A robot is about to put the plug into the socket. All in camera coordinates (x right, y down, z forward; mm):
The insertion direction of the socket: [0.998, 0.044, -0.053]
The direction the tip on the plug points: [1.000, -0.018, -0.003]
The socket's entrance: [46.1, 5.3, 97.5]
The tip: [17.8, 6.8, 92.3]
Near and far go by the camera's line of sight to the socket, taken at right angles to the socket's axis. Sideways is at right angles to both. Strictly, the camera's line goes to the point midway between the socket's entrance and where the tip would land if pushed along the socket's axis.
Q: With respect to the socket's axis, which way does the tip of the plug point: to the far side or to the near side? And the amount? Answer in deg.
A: 2.7° to the far side
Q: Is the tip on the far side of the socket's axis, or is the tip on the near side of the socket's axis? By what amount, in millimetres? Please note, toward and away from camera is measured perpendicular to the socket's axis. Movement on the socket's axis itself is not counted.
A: 6.5 mm to the near side
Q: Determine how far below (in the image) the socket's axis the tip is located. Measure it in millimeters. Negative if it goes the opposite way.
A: +3.1
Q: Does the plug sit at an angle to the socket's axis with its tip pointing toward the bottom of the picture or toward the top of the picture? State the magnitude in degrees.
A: 3.7° up
